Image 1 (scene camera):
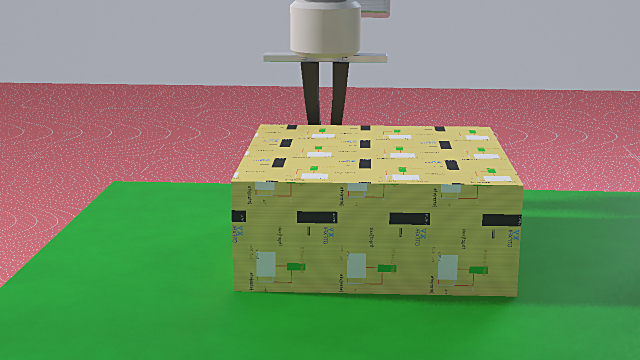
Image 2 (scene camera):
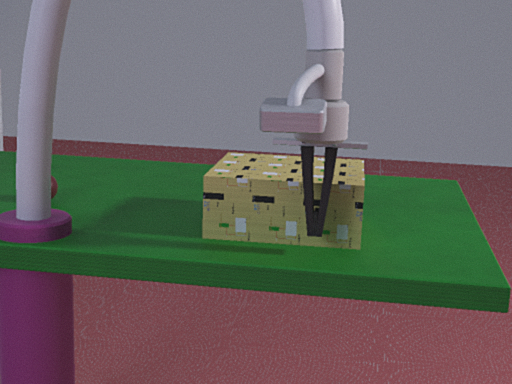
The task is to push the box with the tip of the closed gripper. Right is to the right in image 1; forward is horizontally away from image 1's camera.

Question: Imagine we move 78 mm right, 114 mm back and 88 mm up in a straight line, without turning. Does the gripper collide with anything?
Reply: Yes.
